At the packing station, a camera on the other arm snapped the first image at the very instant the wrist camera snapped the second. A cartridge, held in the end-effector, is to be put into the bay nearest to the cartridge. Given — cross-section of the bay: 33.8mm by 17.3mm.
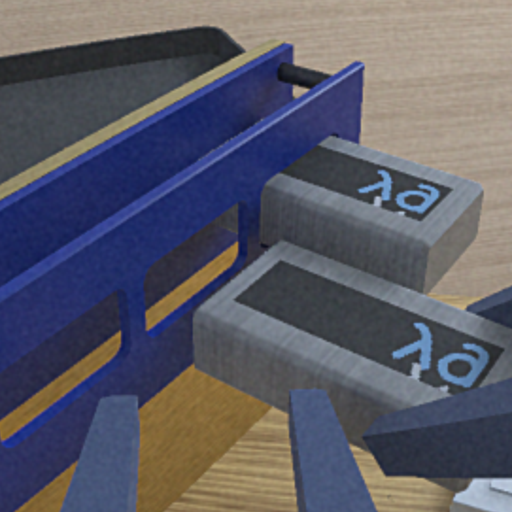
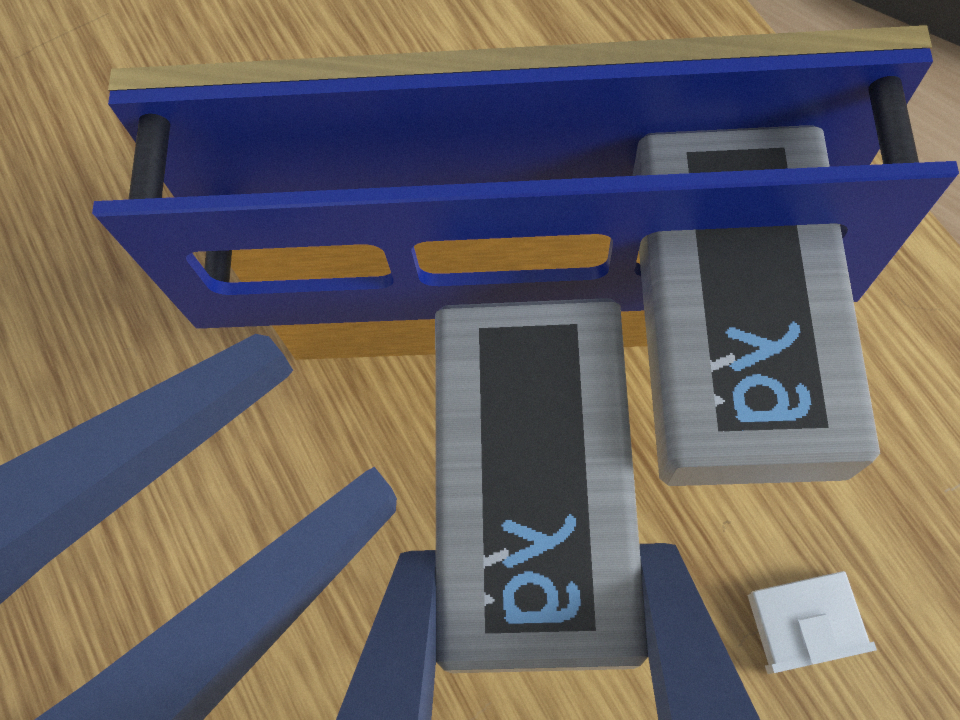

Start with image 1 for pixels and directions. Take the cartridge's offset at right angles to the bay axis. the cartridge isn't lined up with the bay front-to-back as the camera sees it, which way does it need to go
forward, toward the camera
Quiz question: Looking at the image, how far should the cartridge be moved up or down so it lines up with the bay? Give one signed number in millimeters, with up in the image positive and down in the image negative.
+3.4 mm
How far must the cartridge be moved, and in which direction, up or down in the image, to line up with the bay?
3.4 mm up
